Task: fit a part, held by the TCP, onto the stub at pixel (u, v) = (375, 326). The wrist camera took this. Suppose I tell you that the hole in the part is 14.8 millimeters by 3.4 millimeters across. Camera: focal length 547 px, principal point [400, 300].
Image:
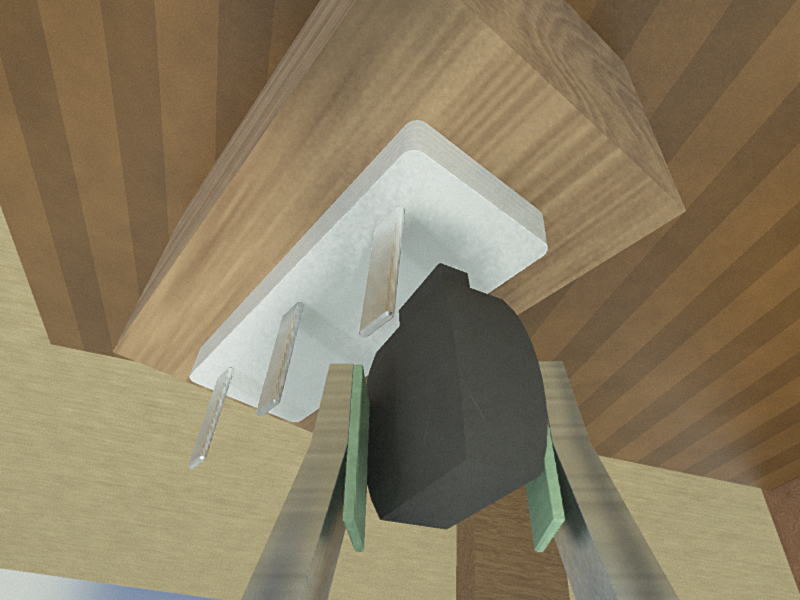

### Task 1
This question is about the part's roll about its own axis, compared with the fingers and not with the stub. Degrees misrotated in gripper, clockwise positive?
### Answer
+31°
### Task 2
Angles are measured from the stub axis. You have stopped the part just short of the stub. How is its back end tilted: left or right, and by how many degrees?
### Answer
Right, 7°
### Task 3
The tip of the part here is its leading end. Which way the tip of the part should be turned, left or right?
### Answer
It should be turned to the right.
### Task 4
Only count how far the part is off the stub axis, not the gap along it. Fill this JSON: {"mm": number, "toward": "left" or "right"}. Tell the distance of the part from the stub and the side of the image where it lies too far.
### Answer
{"mm": 13.7, "toward": "right"}
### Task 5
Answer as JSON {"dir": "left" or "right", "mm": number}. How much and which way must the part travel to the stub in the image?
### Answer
{"dir": "left", "mm": 13.7}
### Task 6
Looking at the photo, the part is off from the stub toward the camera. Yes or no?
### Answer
Yes
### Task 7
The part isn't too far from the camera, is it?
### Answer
No, it isn't.
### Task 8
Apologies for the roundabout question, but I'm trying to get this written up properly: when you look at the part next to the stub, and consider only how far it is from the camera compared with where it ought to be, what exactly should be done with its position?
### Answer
Move it farther from the camera
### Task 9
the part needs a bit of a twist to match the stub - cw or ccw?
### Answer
cw
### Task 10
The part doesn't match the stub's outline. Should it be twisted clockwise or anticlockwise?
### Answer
clockwise
